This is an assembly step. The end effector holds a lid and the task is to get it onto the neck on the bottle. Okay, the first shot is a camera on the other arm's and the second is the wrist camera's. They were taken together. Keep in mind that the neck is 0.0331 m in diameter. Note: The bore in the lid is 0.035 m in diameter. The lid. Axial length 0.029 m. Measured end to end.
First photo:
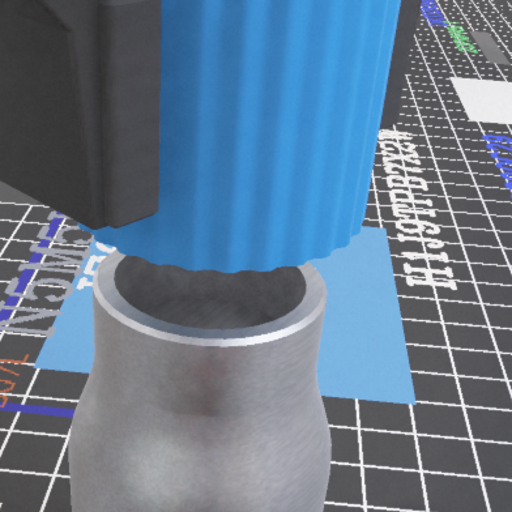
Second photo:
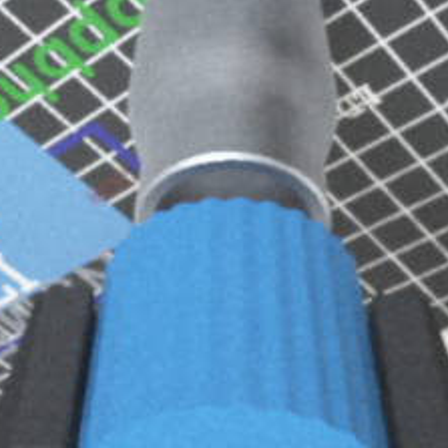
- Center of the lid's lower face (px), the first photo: (216, 201)
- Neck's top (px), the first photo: (210, 278)
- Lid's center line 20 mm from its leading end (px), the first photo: (225, 44)
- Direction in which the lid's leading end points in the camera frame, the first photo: [-0.05, 0.80, 0.59]
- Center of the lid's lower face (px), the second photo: (230, 287)
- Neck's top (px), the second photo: (232, 228)
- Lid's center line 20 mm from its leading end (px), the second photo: (232, 419)
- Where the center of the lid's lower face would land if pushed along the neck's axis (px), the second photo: (230, 228)
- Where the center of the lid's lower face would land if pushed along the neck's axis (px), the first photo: (212, 278)

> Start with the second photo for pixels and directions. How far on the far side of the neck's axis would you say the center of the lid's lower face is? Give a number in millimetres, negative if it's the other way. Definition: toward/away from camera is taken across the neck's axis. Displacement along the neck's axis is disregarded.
0

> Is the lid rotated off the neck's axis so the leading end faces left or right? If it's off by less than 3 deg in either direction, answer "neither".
neither
